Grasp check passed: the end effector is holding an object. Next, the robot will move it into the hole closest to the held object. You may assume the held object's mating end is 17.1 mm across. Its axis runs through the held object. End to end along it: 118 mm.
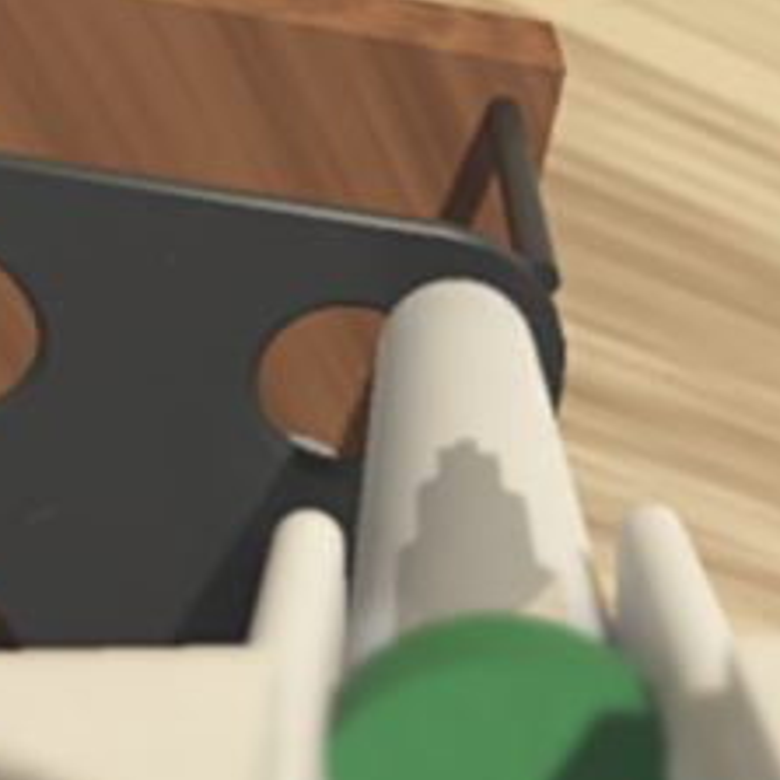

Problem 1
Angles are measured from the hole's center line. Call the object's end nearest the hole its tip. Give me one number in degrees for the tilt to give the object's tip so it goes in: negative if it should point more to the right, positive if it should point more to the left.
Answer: +2°
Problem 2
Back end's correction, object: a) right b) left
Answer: a
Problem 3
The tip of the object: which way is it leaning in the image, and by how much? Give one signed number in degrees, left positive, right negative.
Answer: -2°
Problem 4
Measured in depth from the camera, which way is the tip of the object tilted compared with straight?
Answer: Away from the camera
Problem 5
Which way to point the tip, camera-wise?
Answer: Toward the camera.
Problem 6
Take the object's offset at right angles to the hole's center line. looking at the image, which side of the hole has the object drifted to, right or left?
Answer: right
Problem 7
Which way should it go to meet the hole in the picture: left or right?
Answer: Left
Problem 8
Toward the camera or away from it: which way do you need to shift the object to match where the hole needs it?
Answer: Away
